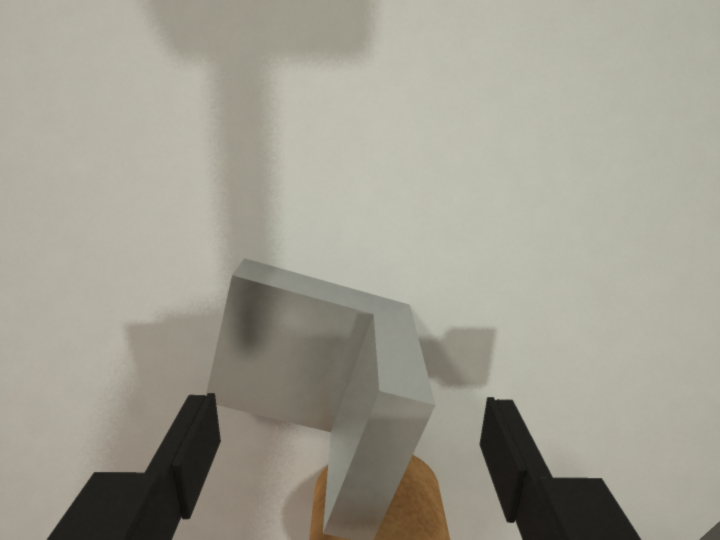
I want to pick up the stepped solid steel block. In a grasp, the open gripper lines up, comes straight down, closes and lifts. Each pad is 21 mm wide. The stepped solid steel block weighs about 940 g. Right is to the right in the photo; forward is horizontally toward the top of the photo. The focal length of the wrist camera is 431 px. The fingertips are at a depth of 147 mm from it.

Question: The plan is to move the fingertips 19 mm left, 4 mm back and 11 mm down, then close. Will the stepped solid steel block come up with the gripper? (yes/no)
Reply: yes

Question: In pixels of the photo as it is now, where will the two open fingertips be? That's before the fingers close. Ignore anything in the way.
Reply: (176, 404) and (422, 408)
